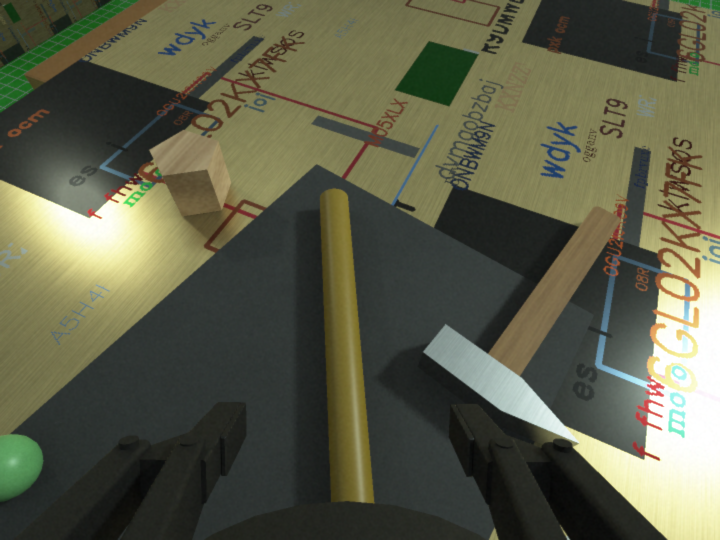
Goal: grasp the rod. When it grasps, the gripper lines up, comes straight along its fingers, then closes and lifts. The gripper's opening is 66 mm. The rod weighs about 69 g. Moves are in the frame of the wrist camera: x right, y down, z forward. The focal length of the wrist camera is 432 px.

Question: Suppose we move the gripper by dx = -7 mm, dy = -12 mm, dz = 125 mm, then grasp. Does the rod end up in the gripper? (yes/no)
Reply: yes

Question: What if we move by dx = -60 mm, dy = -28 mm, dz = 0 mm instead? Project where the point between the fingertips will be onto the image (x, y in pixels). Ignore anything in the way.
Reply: (164, 333)

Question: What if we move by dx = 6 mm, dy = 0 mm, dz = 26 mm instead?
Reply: (366, 396)

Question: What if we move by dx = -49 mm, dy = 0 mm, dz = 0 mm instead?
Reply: (198, 419)

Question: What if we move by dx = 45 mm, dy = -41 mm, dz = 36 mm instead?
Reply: (460, 289)
